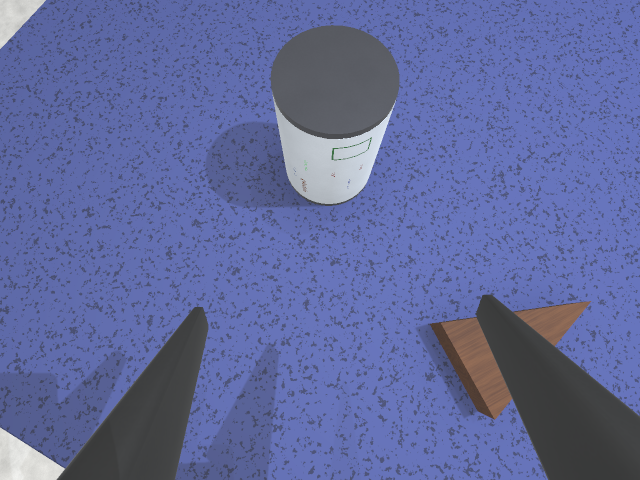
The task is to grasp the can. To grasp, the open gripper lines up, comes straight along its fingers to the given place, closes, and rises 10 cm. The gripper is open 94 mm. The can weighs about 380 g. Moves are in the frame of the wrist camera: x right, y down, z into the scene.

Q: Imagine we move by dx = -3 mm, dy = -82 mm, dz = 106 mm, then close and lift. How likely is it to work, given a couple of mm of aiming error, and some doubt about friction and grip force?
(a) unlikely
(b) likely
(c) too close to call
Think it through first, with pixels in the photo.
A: Open fingertips: (255, 153) and (398, 149)
Their height above the table: 73 mm
Way in: clear.
The fingers overlap it by 18 mm from their tips.
They meet a corner or a slope.
That's too steep for friction to hold.
Answer: a
